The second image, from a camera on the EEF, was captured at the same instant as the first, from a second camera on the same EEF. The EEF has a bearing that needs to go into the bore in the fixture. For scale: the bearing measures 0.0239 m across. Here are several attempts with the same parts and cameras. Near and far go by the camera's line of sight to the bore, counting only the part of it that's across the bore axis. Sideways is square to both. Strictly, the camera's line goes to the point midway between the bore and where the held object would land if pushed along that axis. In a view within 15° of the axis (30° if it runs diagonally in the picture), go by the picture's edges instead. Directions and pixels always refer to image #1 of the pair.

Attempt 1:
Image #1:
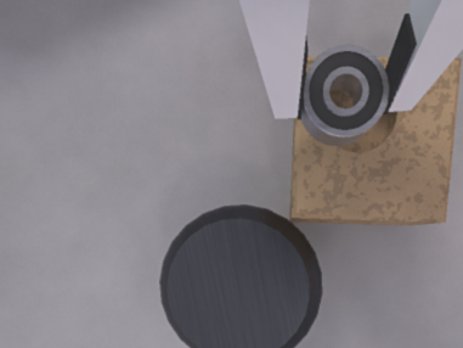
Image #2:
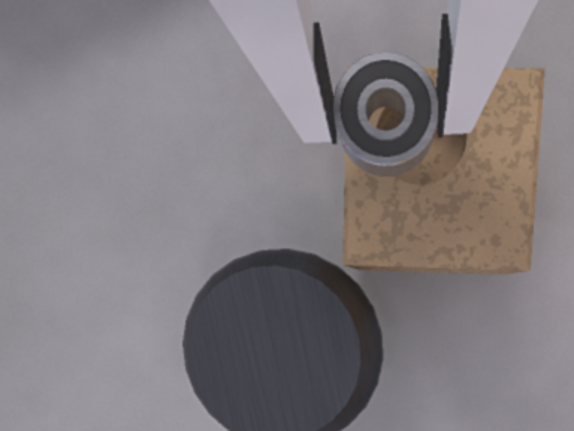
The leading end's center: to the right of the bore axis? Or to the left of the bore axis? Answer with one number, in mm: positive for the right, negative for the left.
-7

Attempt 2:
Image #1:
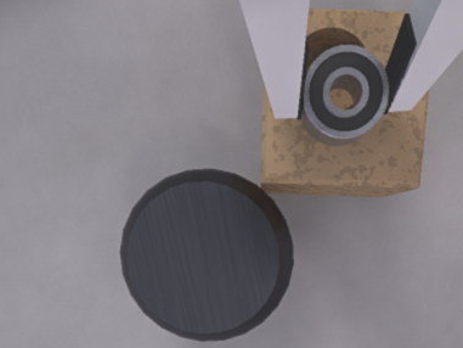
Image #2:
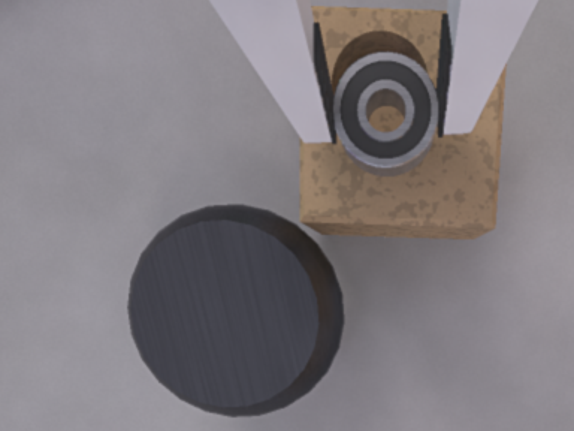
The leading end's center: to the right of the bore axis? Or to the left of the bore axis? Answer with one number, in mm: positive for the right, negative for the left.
7
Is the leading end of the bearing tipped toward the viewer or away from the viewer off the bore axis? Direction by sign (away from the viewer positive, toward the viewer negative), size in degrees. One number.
1
